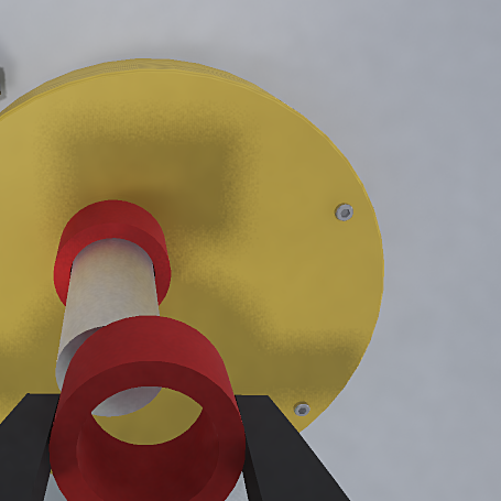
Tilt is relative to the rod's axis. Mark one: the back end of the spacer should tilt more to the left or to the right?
right

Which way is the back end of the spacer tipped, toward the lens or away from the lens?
Toward the lens

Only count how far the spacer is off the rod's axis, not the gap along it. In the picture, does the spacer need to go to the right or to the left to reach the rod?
It needs to go to the left.
